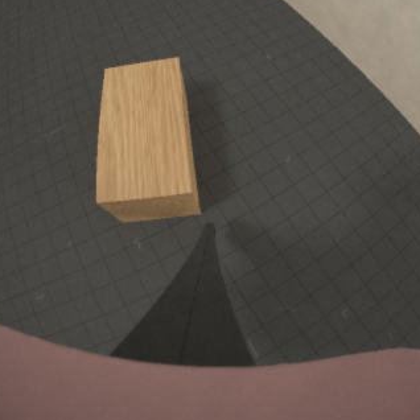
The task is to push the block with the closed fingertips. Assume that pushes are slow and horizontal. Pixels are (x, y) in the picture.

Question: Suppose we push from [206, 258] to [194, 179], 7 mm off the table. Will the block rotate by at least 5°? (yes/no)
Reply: yes
